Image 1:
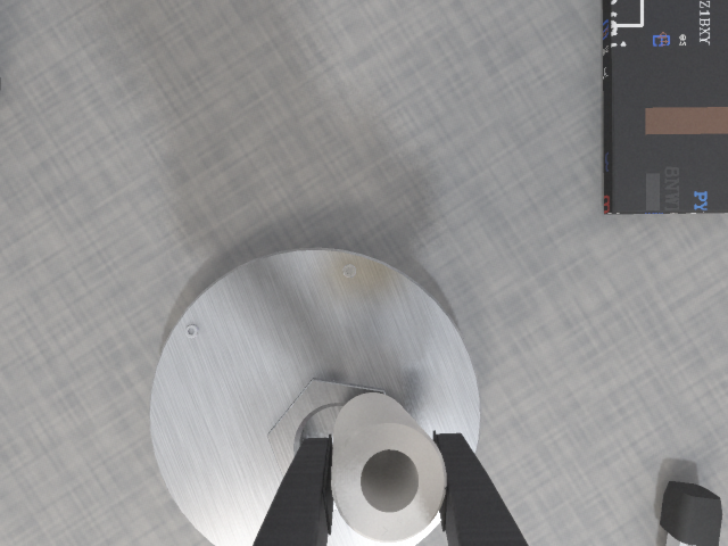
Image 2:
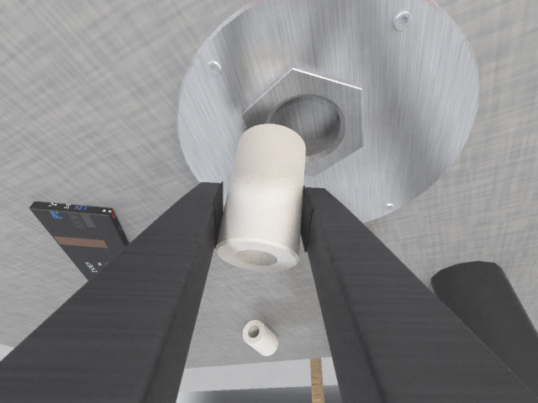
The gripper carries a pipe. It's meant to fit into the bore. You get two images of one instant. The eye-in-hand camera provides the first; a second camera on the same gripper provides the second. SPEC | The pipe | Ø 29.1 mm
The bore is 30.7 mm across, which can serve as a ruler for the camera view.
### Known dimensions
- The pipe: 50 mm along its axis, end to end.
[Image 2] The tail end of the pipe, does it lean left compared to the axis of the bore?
yes

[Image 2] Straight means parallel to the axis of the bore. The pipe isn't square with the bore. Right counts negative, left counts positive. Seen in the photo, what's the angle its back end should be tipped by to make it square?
-5°

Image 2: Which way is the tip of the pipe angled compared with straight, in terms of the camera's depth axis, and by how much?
Toward the camera, 9°

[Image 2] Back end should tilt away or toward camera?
toward

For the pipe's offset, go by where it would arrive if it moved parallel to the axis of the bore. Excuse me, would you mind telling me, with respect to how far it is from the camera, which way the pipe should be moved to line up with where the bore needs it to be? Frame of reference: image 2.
Nearer the camera

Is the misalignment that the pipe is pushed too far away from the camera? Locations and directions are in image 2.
Yes
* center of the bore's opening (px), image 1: [338, 447]
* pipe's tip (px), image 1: [372, 432]
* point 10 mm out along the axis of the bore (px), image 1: [336, 460]
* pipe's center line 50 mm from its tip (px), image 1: [389, 480]
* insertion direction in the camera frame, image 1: [0.00, -0.01, 1.00]
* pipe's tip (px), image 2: [272, 148]
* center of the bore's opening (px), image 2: [304, 131]
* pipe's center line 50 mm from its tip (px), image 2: [256, 257]
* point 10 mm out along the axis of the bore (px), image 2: [305, 146]
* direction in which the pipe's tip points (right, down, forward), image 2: [0.11, -0.84, 0.52]
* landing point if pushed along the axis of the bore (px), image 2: [272, 142]
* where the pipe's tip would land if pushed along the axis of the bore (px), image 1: [372, 427]
